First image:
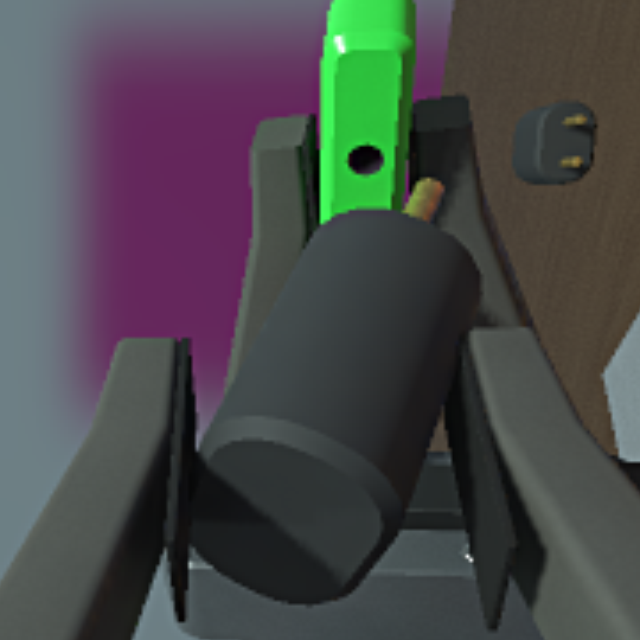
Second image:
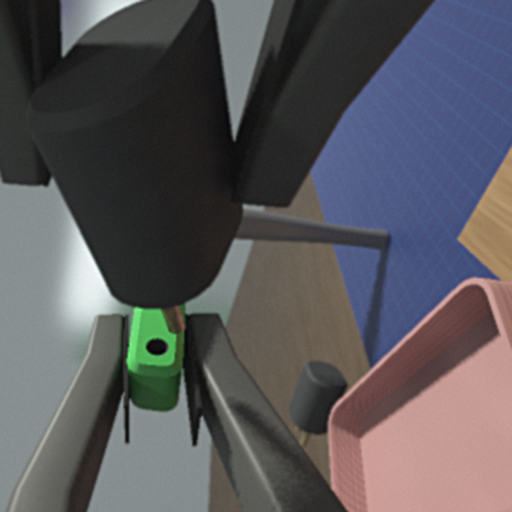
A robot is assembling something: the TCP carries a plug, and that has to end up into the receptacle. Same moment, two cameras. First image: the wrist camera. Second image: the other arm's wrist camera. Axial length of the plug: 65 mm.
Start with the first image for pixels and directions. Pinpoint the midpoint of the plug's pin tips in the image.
x=408, y=230

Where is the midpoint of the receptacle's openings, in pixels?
x=363, y=207

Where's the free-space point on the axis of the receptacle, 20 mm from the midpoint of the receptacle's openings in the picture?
x=358, y=276

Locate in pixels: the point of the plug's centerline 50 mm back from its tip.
x=311, y=446

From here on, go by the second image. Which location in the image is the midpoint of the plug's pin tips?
x=189, y=299

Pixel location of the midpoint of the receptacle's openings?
x=159, y=319

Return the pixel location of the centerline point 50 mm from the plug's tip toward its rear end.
x=137, y=128

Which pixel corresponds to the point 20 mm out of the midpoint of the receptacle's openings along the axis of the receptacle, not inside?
x=161, y=267

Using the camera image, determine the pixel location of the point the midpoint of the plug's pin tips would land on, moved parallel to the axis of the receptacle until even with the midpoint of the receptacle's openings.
x=187, y=319

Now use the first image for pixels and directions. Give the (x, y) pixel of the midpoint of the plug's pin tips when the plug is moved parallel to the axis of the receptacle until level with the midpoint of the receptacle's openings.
x=408, y=204

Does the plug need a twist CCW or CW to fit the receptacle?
It needs an 18° twist CCW.

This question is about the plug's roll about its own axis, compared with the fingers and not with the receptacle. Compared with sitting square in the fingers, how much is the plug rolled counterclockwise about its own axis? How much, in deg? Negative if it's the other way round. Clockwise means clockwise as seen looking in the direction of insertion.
-17

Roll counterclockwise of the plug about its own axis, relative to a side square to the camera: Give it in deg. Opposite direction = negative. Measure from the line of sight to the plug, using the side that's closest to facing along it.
-3

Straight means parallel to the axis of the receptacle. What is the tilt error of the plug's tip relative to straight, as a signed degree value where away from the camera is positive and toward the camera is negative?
-3°

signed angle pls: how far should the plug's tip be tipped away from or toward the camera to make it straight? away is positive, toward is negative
+3°

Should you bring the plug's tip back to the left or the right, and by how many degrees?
The left, 14°
